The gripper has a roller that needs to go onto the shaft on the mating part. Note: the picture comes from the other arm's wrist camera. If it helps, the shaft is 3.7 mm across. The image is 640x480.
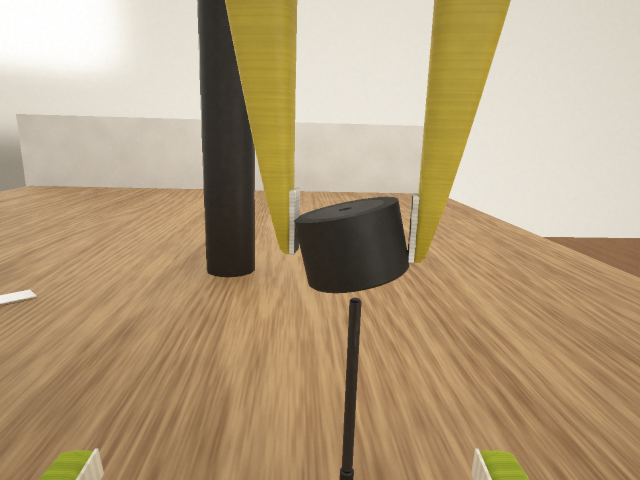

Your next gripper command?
Tilt the roller's top 13.6 degrees right, pivoting on its bottom. Move the roller 0.5 mm left and 0.8 mm closer to the camera. Then guide it straight on.
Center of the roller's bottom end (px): [358, 274]
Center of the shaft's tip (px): [355, 299]
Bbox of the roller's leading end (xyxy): [309, 258, 409, 294]
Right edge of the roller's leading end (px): [409, 266]
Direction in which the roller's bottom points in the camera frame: [0.21, 0.95, 0.21]
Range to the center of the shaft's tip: 13.3 cm
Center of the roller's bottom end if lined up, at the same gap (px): [356, 275]
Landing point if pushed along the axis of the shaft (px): [357, 298]
